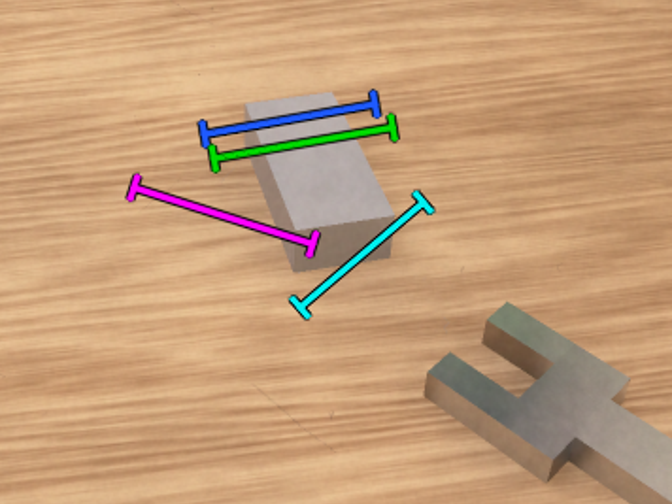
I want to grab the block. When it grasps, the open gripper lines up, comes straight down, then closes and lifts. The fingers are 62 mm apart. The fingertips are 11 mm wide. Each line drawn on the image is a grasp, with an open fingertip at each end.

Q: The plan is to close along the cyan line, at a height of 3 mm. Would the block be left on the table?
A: Yes
